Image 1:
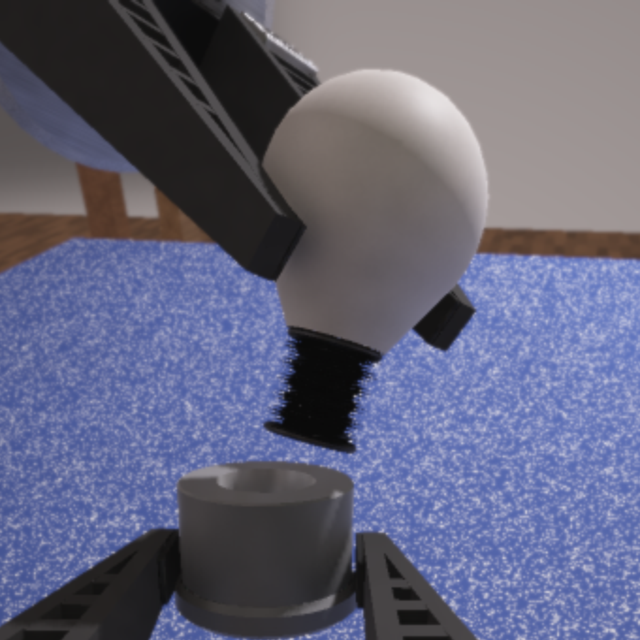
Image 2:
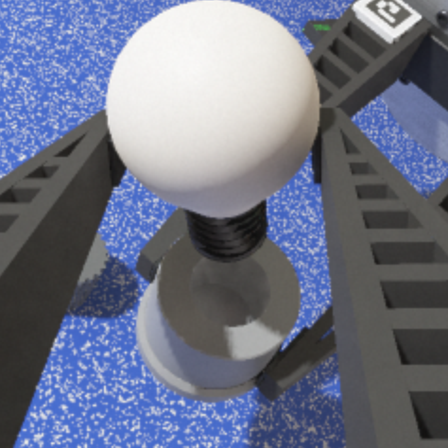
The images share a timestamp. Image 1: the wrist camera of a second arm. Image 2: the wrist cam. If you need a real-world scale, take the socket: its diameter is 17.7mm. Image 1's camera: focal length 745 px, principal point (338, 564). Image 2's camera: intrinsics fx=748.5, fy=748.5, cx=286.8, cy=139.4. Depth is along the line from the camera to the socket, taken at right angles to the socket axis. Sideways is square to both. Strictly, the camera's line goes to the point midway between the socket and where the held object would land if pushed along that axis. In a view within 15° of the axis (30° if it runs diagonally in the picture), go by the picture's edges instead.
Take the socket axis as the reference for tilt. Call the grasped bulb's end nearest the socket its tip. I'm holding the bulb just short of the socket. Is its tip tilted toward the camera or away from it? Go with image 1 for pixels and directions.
Toward the camera.
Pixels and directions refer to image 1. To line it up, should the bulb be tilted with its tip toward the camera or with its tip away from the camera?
Tilt it 7° with its tip away from the camera.
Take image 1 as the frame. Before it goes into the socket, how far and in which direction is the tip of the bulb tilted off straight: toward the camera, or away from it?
7° toward the camera
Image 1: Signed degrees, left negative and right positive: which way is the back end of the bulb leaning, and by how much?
+15°
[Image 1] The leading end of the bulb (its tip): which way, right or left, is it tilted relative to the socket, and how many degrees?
Left, 15°
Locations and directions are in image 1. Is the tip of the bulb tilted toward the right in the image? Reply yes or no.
no
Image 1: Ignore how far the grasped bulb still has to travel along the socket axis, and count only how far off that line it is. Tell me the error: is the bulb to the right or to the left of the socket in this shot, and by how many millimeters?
To the right, 7.5 millimeters
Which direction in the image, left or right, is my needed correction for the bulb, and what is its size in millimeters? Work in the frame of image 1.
Left, 7.5 mm
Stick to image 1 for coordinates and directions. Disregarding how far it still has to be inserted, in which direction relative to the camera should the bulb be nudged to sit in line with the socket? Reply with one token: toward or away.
away
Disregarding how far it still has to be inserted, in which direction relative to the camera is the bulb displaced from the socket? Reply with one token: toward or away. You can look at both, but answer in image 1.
toward
